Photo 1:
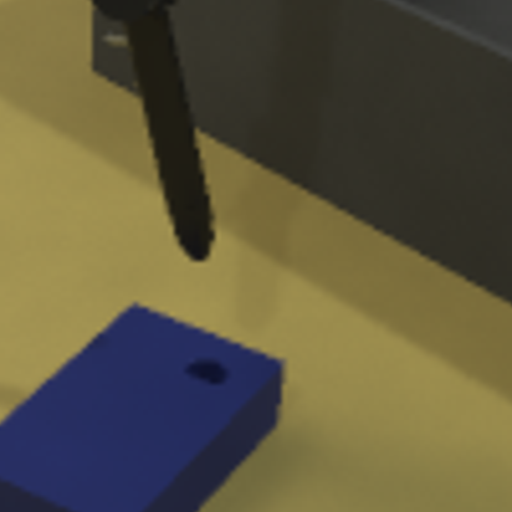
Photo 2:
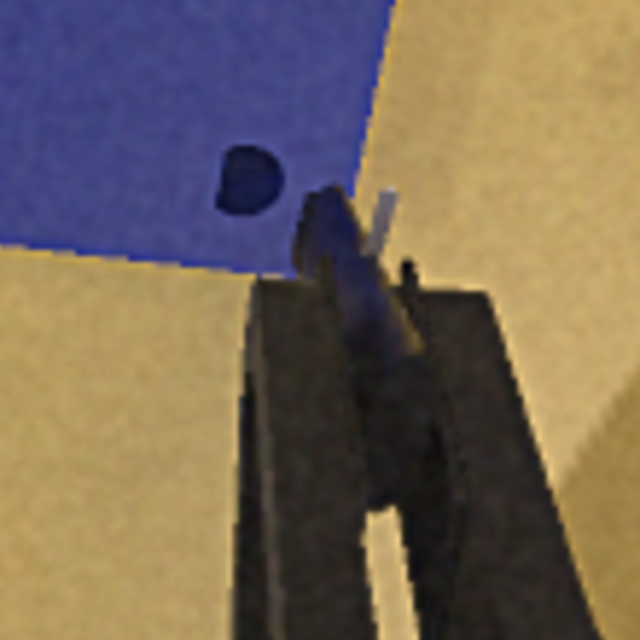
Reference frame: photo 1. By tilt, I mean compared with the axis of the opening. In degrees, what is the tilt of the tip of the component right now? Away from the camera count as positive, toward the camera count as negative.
-4.7°
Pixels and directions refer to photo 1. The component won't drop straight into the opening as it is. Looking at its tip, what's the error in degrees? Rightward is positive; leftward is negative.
+16.0°
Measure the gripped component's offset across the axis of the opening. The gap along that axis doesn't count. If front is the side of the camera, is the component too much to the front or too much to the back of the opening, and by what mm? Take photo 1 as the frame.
Too much to the back, 6 mm.
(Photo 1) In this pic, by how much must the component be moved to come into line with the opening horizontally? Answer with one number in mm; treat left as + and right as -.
-3 mm
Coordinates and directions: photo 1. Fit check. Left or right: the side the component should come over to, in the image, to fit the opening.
Right
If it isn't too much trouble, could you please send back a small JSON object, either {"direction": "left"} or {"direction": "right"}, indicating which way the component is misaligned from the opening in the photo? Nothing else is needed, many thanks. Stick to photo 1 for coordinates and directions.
{"direction": "left"}
